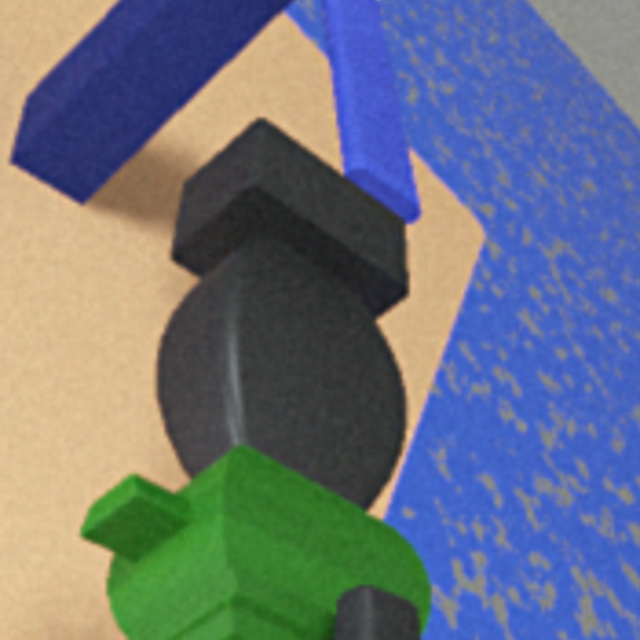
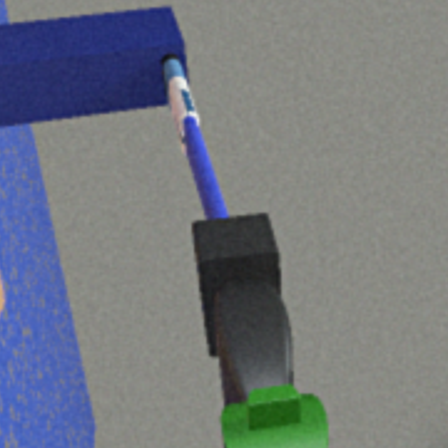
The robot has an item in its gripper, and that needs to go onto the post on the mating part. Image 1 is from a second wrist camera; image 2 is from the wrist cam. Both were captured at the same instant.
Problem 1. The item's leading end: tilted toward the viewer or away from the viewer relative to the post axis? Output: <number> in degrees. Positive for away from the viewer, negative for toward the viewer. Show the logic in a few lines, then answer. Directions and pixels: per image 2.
If it were straight, the item would be seen about 42° from end-on
It's seen about 39° from end-on
Its tail end leans 42 - 39 = 3° toward the viewer, so its leading end points away from the viewer
=> 3
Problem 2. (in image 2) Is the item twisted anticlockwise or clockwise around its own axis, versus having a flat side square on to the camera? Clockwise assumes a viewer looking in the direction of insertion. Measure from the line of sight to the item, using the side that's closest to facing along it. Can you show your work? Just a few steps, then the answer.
Across its leading end, its midline runs from (197, 270) to (271, 261)
Square to the camera, that would run from (197, 273) to (270, 258)
So it's rolled about 5° clockwise
=> Clockwise
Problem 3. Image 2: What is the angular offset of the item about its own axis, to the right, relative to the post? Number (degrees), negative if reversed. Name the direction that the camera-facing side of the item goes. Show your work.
Across its leading end, its midline runs from (197, 270) to (271, 261)
Matched to the post, that would run from (197, 270) to (271, 261)
So it's rolled about 0°
=> 0
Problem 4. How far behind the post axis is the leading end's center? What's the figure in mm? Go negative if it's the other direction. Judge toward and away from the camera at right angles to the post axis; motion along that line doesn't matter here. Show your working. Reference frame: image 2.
Image 2: leading end at (234, 266), post at (237, 282)
Image 1: leading end at (296, 203), post at (383, 196)
Let g be the gap along the axis, d the offset away from image 2's camera, and s the offset to the right in image 2
s ≈ 0.4 mm
In image 2 it looks -3.4 mm out along the axis: 0.68 g + 0.73 d = -3.4
In image 1 it looks -10.9 mm across the axis (right is positive): 0.74 d + 0.67 s = -10.9
Solving: g = 11.2 mm, d = -15.1 mm
=> -15.1
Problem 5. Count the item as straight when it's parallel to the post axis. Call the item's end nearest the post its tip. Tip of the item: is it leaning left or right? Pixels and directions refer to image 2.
Right.
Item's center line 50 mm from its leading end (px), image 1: (275, 566)
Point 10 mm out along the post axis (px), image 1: (391, 244)
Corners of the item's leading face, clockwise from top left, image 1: (178, 185), (260, 112), (409, 220), (328, 284)
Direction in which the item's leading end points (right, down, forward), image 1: [-0.09, -0.57, 0.82]
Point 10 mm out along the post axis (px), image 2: (246, 312)
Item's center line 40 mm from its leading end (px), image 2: (264, 414)
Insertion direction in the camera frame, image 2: [-0.25, -0.69, 0.68]
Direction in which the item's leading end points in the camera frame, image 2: [-0.18, -0.67, 0.72]
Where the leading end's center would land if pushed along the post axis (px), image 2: (223, 232)
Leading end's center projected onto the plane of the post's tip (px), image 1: (293, 151)
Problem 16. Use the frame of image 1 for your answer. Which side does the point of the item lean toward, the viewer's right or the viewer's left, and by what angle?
The viewer's right, 5°
